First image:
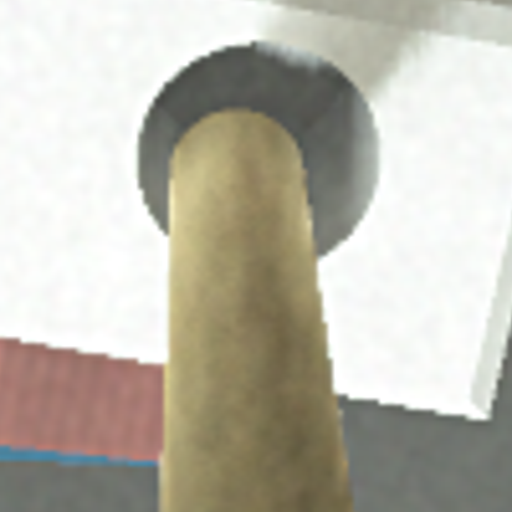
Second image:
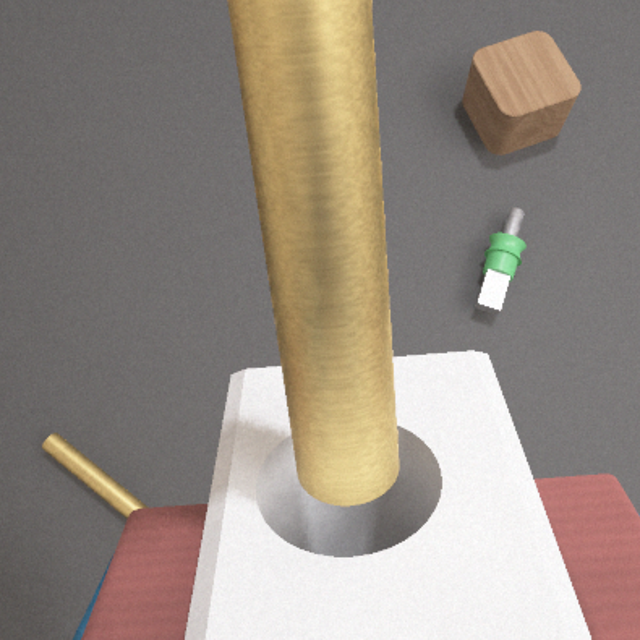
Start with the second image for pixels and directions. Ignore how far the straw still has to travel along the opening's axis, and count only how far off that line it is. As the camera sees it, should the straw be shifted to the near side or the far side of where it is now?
the far side
